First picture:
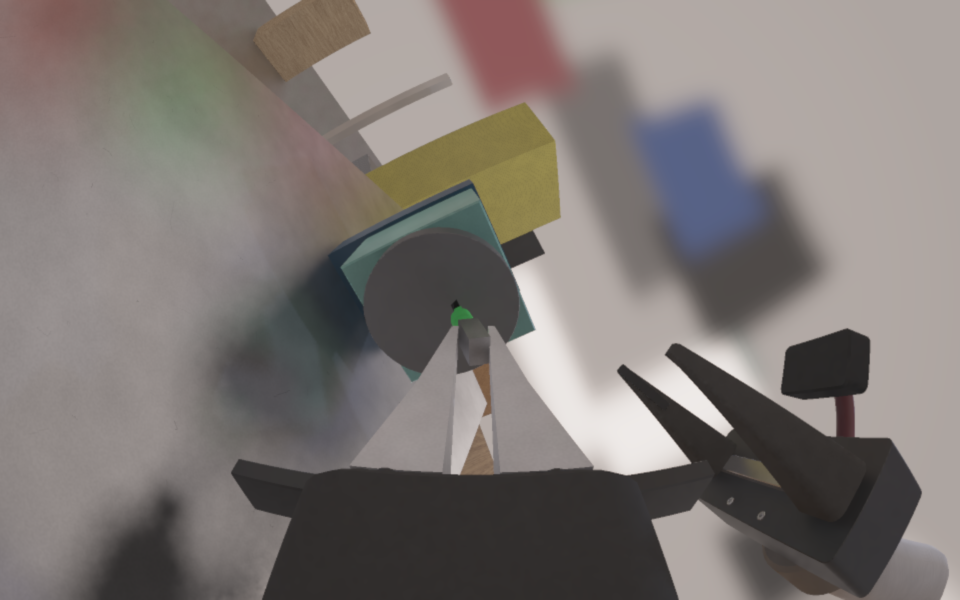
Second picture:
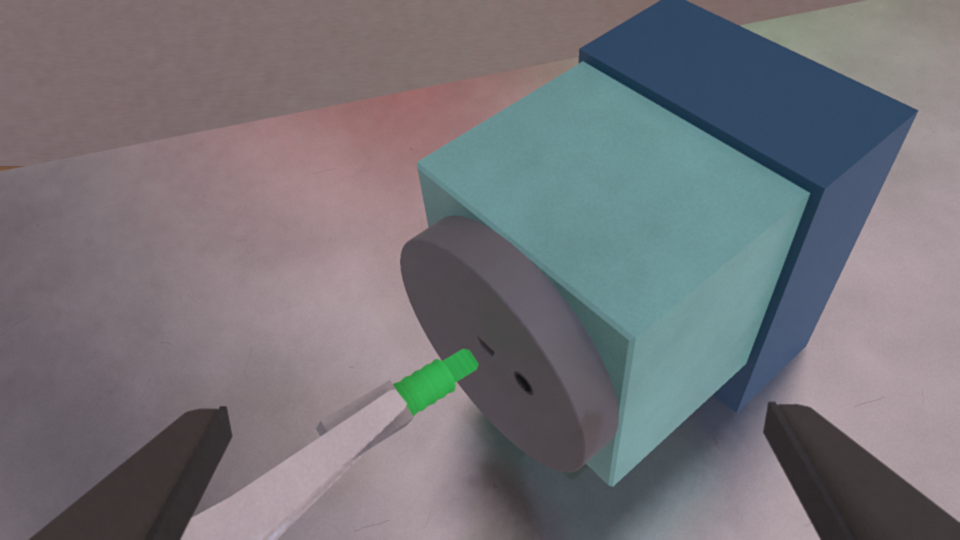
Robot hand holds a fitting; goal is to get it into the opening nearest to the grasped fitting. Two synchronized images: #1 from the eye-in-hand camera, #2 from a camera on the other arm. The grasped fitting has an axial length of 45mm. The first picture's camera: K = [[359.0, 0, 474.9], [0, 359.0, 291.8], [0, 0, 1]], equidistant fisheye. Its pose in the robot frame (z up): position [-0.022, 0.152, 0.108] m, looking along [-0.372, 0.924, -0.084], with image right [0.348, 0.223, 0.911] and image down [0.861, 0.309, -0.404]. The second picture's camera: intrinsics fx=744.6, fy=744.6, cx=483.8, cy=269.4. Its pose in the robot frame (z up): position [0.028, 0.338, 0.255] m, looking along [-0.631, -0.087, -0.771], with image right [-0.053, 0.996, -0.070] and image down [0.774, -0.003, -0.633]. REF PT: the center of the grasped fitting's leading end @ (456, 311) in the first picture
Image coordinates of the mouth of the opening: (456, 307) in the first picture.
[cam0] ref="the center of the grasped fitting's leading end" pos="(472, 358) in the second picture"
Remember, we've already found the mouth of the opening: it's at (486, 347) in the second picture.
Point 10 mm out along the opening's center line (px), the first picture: (456, 315)
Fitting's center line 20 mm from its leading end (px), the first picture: (465, 326)
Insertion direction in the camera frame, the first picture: [-0.08, -0.37, 0.93]
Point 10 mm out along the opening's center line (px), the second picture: (458, 368)
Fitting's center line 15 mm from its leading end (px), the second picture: (429, 384)
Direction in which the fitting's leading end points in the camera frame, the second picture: [0.76, -0.41, 0.50]
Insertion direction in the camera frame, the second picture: [0.76, -0.53, 0.37]
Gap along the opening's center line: 5.1 mm
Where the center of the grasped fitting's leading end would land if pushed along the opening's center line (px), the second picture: (486, 347)
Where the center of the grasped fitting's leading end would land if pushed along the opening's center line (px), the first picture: (456, 307)

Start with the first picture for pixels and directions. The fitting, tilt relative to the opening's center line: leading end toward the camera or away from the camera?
Away

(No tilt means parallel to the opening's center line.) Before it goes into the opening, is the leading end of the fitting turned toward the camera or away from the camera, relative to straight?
away

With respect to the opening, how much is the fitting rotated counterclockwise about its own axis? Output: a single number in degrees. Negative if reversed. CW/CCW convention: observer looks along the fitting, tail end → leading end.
-24

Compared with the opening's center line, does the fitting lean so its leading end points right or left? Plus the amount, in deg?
10° left

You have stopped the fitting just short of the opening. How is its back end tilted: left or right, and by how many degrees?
Right, 10°

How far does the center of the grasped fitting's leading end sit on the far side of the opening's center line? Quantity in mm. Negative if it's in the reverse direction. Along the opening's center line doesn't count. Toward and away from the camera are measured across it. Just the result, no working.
+0.1

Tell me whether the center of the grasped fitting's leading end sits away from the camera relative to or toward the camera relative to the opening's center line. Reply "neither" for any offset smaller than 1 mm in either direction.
neither

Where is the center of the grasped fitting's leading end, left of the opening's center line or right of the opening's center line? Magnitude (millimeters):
0.2 mm right
